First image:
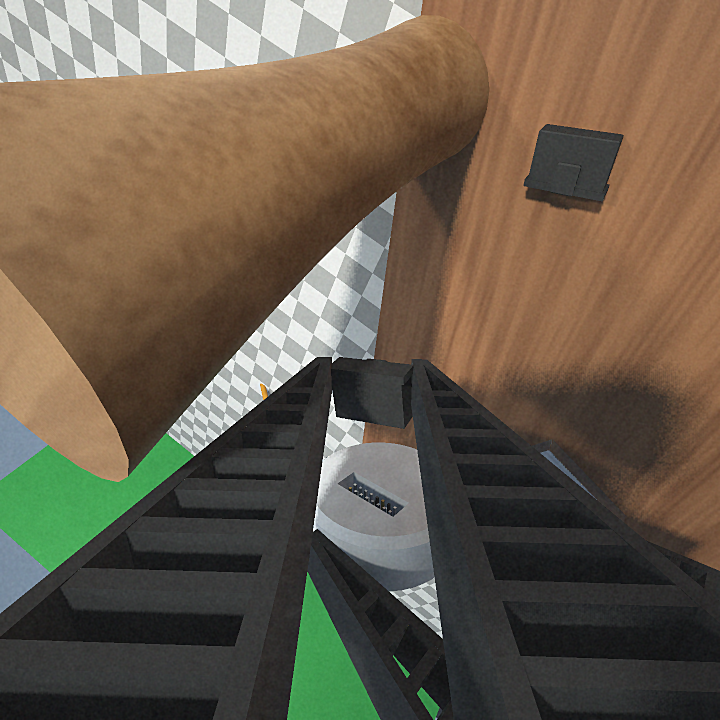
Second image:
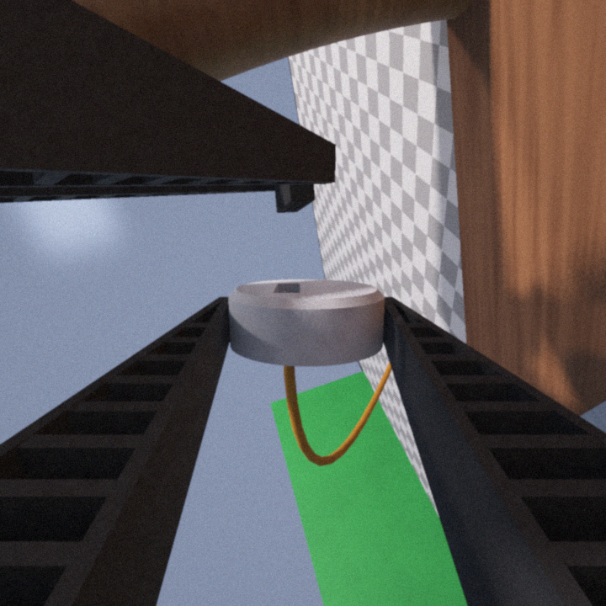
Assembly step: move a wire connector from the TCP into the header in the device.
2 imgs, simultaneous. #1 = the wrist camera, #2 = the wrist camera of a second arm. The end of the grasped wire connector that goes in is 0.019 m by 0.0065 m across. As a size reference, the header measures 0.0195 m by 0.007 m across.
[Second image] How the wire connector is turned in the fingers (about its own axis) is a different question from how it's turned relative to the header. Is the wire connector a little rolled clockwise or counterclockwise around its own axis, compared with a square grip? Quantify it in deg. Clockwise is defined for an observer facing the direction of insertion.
Clockwise, 25°
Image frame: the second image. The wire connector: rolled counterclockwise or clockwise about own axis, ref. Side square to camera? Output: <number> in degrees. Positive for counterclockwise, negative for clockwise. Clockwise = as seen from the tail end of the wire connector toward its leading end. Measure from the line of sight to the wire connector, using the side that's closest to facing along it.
14
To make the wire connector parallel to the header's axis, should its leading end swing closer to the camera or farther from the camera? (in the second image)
Farther
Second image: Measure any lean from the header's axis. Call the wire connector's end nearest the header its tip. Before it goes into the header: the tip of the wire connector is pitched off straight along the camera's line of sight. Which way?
Toward the lens
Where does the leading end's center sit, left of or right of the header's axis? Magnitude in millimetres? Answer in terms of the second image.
Right, 2.0 mm
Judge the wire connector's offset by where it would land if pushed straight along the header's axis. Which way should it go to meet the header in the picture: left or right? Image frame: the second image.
Left
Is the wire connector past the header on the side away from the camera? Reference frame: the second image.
Yes
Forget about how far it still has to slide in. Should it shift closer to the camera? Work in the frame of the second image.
Yes
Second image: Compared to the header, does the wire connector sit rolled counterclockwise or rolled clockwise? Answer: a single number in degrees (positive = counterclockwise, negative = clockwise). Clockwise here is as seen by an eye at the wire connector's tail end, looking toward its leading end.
15
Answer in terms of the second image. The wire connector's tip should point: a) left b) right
a
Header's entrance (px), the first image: (372, 493)
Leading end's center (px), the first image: (374, 417)
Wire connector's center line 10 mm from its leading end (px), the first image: (370, 382)
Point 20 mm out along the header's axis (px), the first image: (374, 430)
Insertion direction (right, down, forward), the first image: [-0.01, 0.92, 0.40]
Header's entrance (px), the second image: (287, 287)
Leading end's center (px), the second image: (294, 207)
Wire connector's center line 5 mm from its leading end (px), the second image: (293, 189)
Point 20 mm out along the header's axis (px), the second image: (287, 215)
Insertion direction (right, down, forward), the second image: [0.00, 0.98, 0.17]
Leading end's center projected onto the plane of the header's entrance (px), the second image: (294, 286)
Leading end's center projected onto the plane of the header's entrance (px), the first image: (372, 487)
